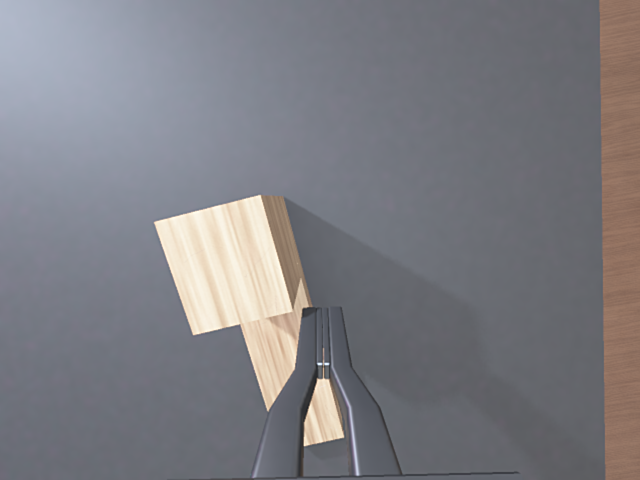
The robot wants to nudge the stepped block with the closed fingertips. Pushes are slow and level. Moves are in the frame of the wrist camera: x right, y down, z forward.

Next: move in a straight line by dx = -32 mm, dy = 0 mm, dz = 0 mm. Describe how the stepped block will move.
It slides along with almost no turn.

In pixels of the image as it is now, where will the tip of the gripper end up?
(255, 314)

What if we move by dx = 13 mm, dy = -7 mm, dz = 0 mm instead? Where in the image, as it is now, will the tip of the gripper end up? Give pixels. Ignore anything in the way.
(350, 300)

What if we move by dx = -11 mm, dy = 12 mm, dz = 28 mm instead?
(302, 322)

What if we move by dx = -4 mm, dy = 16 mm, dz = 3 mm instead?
(313, 346)
